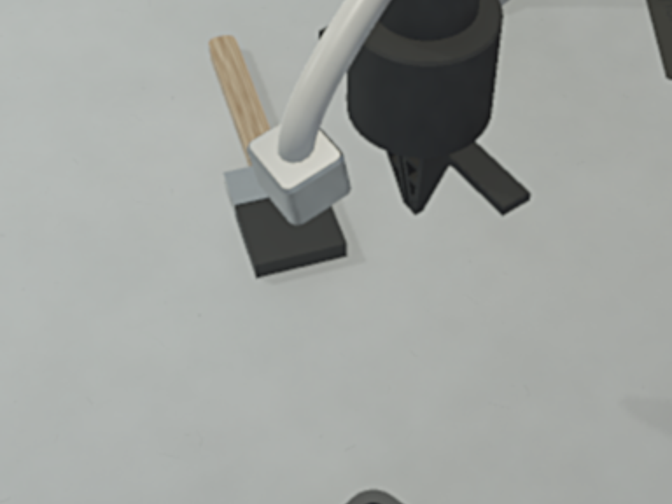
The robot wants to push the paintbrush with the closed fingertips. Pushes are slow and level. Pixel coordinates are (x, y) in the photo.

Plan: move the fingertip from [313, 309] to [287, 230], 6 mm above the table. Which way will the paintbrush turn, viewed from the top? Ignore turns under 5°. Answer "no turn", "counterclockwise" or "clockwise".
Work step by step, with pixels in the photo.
In the photo, it goes mostly up.
The center of mass is at [268, 169].
The push's line passes through the center of mass.
Pushing up, through the center of mass, slides it with almost no turn.
Answer: no turn
